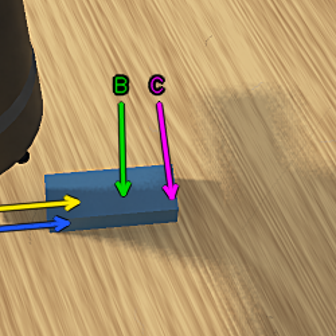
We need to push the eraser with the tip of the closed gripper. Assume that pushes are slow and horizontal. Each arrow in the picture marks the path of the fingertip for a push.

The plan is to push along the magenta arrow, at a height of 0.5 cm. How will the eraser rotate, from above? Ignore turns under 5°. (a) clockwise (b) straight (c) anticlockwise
a
